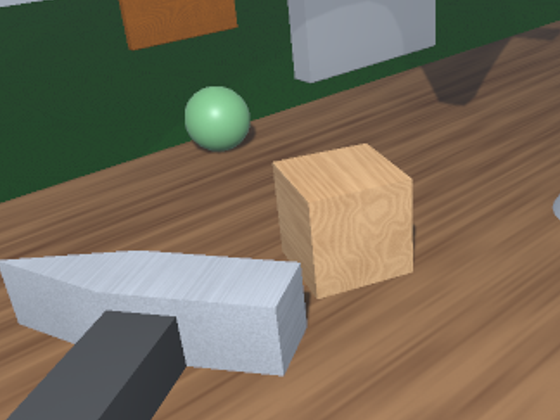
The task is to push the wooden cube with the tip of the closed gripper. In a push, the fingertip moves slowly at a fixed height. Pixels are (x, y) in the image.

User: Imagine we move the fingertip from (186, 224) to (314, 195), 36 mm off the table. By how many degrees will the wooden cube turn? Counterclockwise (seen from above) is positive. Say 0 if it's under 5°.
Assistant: 0
